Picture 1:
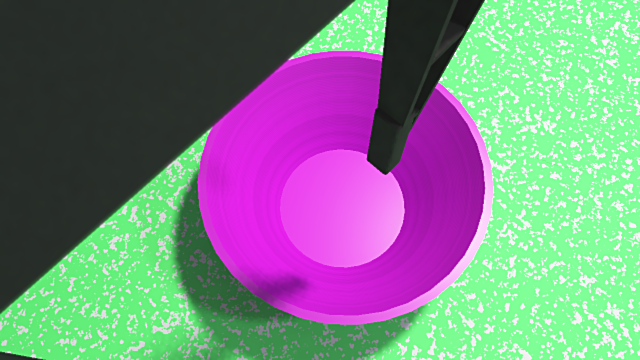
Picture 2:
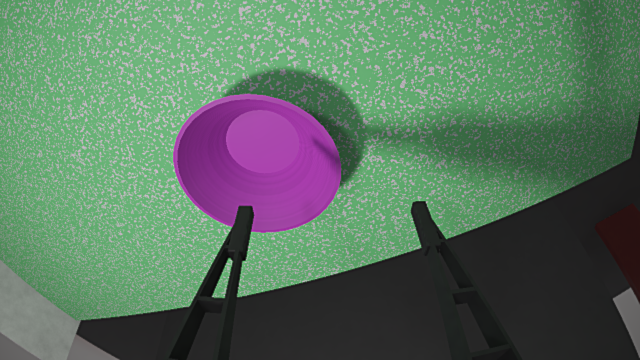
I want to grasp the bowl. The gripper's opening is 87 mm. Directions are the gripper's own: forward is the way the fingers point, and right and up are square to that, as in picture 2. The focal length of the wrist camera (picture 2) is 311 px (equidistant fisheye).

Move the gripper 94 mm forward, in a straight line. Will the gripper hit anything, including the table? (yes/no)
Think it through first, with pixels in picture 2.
Path of the gripper's tip: [333, 209] to [327, 125]
Height above the table: 107 mm to 13 mm
Nothing is in the way.
Answer: no
